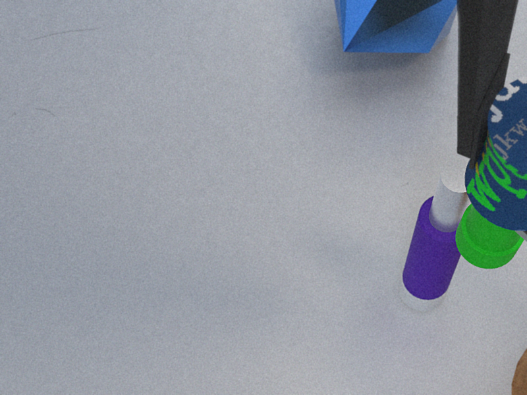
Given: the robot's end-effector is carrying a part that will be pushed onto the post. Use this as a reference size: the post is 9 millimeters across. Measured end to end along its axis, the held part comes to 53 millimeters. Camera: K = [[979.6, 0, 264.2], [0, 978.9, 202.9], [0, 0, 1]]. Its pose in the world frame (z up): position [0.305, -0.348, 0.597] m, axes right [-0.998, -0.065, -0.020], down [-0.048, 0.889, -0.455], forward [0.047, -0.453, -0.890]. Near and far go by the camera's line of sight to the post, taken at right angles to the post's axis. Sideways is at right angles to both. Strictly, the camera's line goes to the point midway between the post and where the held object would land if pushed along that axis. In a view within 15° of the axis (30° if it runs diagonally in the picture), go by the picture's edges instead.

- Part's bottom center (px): (486, 240)
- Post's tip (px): (459, 176)
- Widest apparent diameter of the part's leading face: 64 px
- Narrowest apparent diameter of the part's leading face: 57 px
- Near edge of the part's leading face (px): (476, 267)
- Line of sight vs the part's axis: 23.4°
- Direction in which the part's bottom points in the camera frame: [0.02, 0.39, 0.92]
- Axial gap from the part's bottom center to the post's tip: 18.2 mm
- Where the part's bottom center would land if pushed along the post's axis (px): (472, 273)
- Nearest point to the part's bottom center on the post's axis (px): (472, 137)
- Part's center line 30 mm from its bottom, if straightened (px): (515, 171)
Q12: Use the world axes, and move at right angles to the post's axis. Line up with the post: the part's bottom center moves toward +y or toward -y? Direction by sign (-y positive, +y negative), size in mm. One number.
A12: 25.4
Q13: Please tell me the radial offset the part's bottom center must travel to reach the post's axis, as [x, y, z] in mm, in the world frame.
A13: [2.3, -25.4, 0.0]
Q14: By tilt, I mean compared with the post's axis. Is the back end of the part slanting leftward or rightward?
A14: It slants rightward.
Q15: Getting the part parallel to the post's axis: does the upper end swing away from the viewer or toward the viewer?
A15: Away
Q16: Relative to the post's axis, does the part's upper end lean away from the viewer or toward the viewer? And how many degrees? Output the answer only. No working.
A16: Toward, 4.1°
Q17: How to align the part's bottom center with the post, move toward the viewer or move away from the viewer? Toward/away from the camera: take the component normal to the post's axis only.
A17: Away
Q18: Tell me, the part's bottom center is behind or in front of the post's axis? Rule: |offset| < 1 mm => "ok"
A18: In front
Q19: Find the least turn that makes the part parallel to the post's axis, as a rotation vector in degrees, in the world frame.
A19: [4, 0, 0]
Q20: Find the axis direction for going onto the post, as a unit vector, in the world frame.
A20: [0.00, 0.00, -1.00]
